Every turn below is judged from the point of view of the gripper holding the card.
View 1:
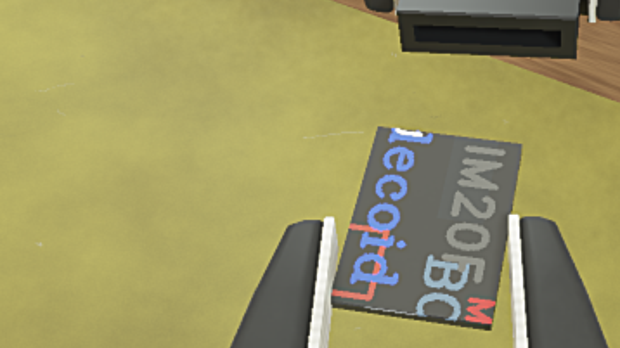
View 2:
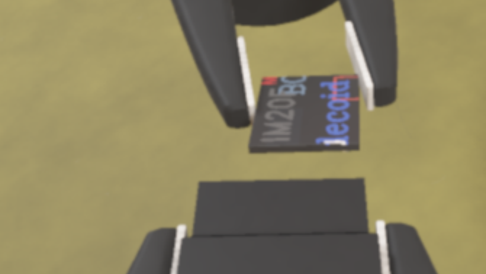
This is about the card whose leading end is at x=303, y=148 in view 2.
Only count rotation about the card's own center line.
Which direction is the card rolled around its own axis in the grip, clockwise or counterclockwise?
Counterclockwise
